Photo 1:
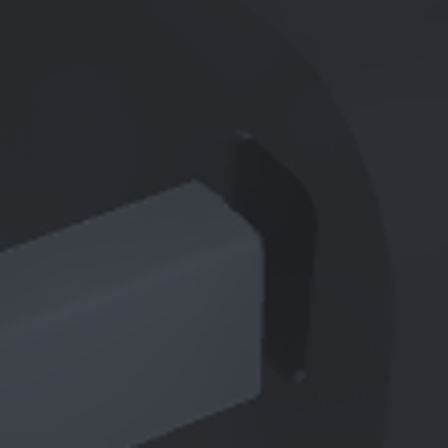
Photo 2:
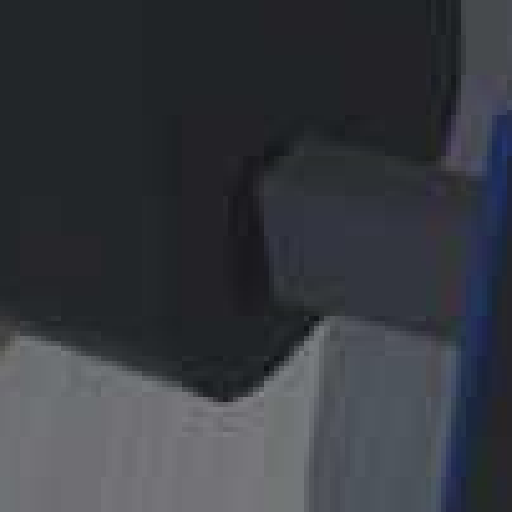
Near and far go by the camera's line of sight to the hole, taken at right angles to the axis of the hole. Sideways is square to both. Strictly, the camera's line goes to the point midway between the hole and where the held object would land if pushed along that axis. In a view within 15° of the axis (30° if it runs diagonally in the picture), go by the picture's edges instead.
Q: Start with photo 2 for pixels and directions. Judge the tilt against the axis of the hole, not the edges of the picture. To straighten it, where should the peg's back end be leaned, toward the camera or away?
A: It should be leaned away from the camera.
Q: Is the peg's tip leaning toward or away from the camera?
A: It's leaning away from the camera.
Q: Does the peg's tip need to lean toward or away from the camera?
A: It needs to lean toward the camera.
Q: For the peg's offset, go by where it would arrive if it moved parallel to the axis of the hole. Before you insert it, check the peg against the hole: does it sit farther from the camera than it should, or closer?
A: Closer
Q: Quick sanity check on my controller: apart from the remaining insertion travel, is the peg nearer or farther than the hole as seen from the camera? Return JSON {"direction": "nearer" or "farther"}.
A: {"direction": "nearer"}
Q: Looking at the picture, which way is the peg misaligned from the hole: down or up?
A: Up
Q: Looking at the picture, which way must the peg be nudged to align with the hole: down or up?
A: Down
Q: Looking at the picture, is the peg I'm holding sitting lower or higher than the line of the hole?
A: higher
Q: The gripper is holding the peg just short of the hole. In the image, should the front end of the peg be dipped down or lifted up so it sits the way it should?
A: up
